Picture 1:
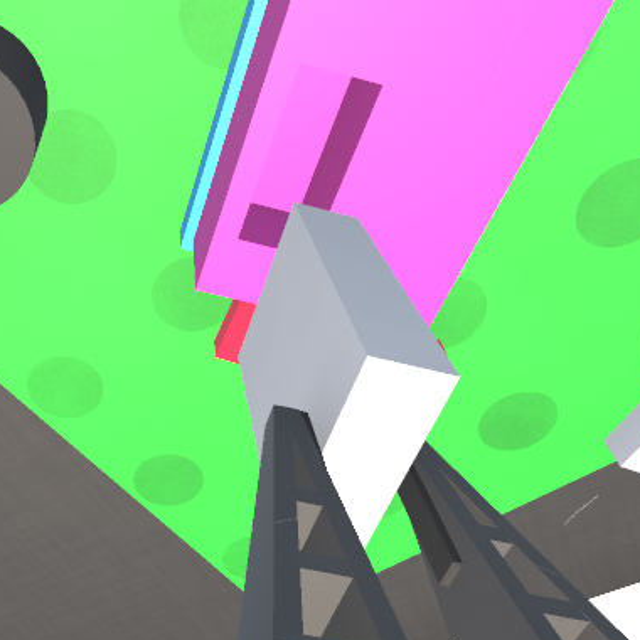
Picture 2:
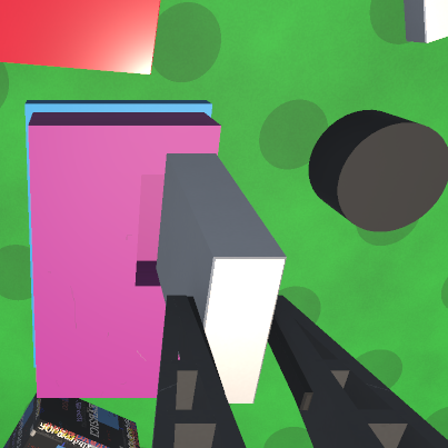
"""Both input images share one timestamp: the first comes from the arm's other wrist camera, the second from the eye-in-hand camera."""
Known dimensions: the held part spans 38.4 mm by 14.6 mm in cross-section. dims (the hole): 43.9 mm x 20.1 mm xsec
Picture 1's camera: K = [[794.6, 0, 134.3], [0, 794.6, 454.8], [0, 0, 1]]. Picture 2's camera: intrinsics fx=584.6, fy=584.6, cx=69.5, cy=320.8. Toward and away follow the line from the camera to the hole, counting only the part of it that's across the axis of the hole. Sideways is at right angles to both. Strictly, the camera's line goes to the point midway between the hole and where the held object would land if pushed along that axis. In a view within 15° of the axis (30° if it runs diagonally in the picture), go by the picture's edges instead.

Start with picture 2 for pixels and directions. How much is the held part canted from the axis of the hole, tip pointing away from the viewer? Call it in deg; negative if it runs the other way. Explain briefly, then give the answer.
If it were straight, the held part would be seen about 21° from end-on
It's seen about 25° from end-on
Its back end leans 25 - 21 = 4° away from the viewer, so its tip points toward the viewer
Answer: -4
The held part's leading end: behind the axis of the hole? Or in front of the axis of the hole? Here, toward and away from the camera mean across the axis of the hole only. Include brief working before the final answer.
Picture 2: tip at (184, 213), hole at (164, 233)
Picture 1: tip at (294, 290), hole at (305, 167)
Let g be the gap along the axis, d the offset away from picture 2's camera, and s the offset to the right in picture 2
s ≈ 8.6 mm
In picture 2 it looks -3.1 mm out along the axis: 0.37 g + 0.93 d - 0.05 s = -3.1
In picture 1 it looks 23.9 mm out along the axis: 0.39 g - 0.9 d - 0.18 s = 23.9
Solving: g = 30.6 mm, d = -15.0 mm
Answer: in front
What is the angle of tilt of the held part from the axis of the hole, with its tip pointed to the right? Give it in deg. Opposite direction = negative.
2
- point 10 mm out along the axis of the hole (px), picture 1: (311, 183)
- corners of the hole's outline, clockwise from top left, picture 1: (299, 62), (383, 85), (310, 257), (237, 239)
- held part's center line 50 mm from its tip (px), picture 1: (338, 408)
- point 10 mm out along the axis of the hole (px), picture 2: (168, 242)
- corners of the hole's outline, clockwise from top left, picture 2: (141, 174), (197, 174), (186, 286), (135, 286)
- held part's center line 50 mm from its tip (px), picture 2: (217, 294)
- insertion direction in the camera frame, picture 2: [0.00, -0.47, 0.88]
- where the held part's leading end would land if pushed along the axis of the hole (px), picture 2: (169, 187)
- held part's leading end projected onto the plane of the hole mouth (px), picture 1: (279, 231)
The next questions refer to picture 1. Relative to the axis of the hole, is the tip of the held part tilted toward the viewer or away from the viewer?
away
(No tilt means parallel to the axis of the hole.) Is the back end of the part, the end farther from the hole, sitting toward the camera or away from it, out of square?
Toward the camera
